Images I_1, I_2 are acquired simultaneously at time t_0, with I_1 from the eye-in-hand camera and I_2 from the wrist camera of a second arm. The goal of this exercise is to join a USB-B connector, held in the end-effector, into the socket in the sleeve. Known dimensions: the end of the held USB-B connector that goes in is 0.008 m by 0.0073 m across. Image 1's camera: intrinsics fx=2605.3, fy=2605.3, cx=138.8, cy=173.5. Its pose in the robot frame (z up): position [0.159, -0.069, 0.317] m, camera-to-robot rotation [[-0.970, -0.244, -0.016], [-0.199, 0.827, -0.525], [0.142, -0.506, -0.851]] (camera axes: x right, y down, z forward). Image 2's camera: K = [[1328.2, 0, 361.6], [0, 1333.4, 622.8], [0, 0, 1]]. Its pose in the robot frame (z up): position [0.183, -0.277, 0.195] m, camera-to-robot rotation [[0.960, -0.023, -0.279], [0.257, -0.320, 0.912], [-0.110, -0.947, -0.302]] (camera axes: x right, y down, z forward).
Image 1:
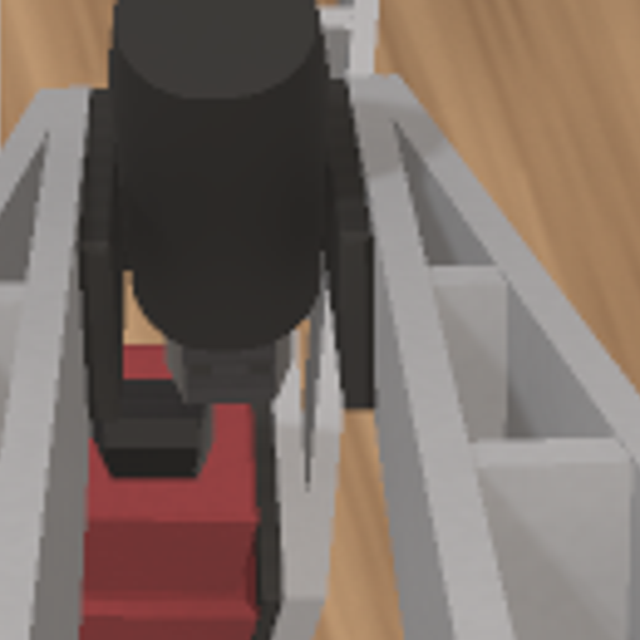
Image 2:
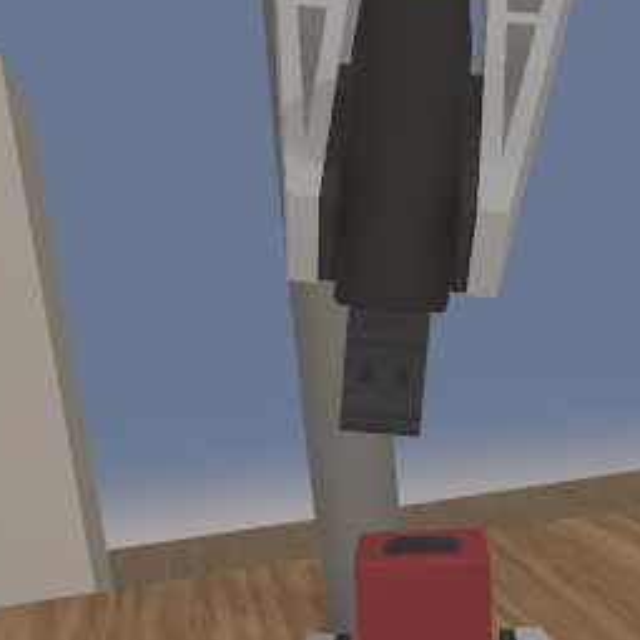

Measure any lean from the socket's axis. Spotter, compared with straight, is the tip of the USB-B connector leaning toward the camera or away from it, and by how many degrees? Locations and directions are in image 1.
Away from the camera, 4°
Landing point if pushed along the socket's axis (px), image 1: [209, 432]
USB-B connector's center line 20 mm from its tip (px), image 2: [397, 223]
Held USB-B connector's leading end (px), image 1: [229, 351]
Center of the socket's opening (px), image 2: [421, 544]
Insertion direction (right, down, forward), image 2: [0.05, 0.95, 0.31]
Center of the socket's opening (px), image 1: [153, 428]
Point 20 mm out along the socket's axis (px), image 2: [415, 348]
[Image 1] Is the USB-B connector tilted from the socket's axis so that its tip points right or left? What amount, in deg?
Right, 6 deg
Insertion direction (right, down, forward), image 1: [-0.08, 0.51, 0.86]
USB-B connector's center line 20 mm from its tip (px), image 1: [223, 207]
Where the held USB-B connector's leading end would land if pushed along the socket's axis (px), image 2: [384, 545]
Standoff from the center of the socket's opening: 0.0121 m
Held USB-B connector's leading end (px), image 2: [380, 429]
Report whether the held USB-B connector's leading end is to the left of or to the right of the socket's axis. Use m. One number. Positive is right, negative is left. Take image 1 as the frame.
0.0038
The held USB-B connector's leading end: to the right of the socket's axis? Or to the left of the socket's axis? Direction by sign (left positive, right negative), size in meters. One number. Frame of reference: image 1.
-0.0038
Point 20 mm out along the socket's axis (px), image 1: [180, 287]
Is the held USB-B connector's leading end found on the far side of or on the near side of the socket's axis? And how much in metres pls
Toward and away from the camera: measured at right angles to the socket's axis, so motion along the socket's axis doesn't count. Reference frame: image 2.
Far side, 0.0003 m
